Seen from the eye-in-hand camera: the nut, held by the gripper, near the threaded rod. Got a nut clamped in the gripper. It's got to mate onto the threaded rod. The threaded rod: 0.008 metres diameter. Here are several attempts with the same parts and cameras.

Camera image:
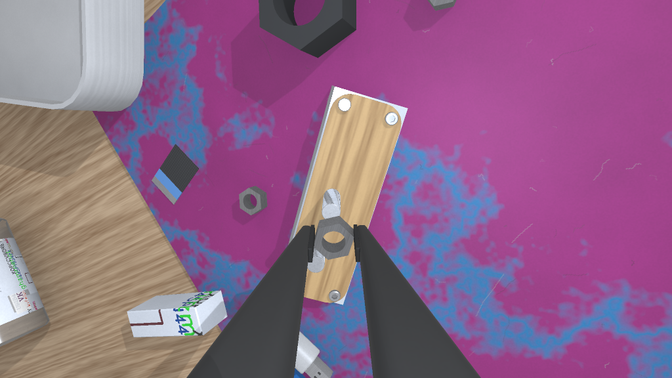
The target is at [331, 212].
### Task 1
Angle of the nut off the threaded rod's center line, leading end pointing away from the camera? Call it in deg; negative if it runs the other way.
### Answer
-5

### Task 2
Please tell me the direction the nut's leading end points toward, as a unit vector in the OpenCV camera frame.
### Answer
[-0.01, -0.34, 0.94]

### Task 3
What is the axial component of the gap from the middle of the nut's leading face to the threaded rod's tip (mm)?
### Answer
17.6

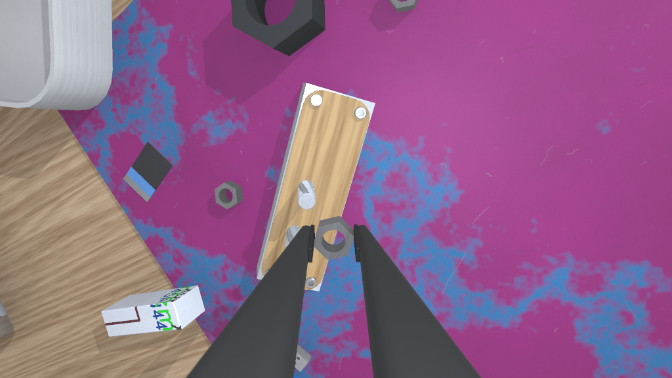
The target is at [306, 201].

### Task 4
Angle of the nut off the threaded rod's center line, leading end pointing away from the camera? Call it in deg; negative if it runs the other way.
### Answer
1

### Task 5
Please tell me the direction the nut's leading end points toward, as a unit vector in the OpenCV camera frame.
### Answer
[0.03, -0.25, 0.97]

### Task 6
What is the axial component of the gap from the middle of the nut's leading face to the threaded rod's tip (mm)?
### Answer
29.0

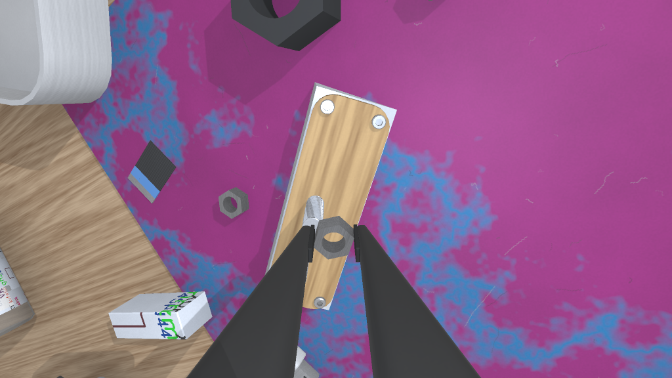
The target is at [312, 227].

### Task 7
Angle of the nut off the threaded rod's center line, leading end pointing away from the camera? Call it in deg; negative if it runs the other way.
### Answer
-5

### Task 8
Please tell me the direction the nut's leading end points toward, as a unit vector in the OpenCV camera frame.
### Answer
[-0.02, -0.42, 0.91]

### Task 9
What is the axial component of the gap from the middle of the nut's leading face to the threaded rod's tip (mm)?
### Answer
6.4

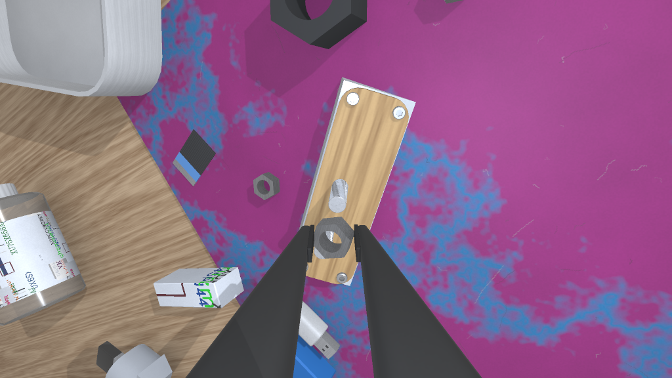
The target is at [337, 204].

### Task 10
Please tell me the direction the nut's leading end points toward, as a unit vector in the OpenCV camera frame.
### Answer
[0.31, -0.32, 0.89]

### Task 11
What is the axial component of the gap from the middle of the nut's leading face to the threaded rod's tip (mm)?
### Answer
26.3

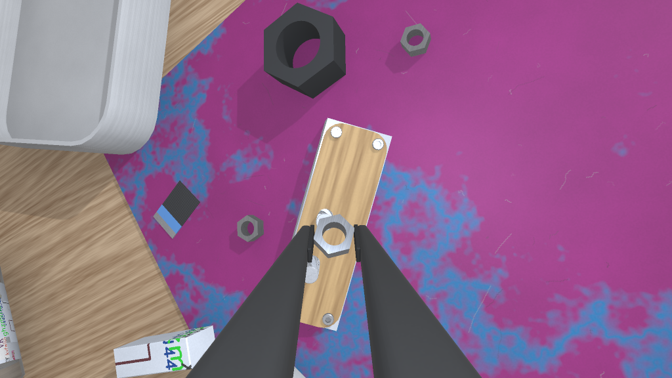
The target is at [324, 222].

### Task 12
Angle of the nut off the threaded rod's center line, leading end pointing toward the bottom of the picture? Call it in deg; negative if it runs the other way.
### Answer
25

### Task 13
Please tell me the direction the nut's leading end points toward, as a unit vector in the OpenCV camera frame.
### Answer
[-0.04, 0.41, 0.91]

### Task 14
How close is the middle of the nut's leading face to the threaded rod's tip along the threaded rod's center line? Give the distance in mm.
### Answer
Hard to tell from nearly end-on: roughly 21 to 38 mm. A side view would settle it.

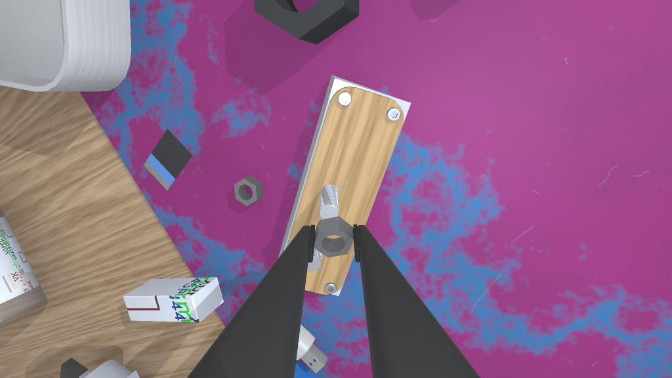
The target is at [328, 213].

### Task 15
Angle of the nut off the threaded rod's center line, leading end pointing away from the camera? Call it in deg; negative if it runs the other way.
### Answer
-16

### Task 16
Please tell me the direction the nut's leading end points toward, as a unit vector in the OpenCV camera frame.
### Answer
[-0.03, -0.59, 0.80]

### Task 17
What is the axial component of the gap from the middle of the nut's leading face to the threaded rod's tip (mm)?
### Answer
13.6

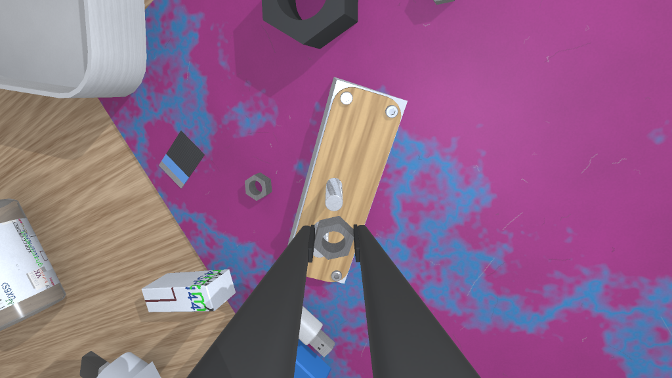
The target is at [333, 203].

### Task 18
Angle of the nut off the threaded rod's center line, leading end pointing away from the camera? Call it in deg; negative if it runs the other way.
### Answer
0

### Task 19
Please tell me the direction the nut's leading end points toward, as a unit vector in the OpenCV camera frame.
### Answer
[-0.01, -0.34, 0.94]

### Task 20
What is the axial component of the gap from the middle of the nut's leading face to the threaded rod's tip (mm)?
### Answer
27.9

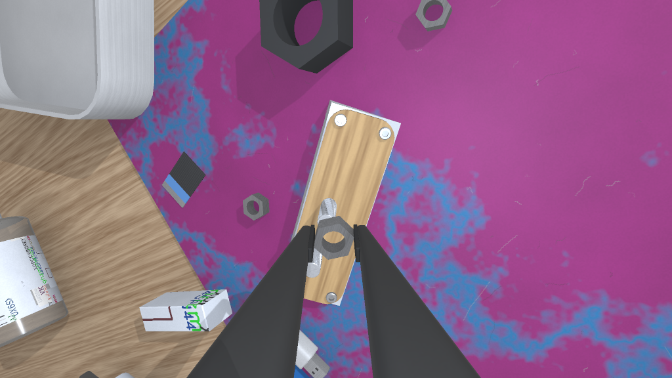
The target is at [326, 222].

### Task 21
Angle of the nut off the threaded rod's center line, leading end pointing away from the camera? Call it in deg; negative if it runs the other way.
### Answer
-4

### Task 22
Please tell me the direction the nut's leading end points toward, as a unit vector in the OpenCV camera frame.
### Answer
[-0.01, -0.34, 0.94]

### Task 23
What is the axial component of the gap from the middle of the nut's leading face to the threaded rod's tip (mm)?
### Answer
26.4
